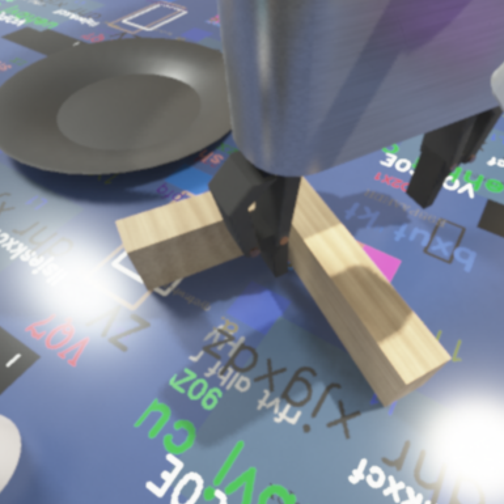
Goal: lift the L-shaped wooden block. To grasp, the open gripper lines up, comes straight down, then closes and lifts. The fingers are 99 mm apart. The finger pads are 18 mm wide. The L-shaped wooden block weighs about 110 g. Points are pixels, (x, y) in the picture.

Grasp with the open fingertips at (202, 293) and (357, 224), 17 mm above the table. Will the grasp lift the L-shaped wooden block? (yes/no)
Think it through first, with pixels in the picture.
Way in: clear.
The fingers overlap it by 18 mm from their tips.
Width at the pads: 22 mm
Once gripped, the pads press on it head-on.
Weight: about 110 g
Center of mass: (283, 256), 19 mm horizontally from the middle of where it's gripped
The pads can hold that.
Answer: yes
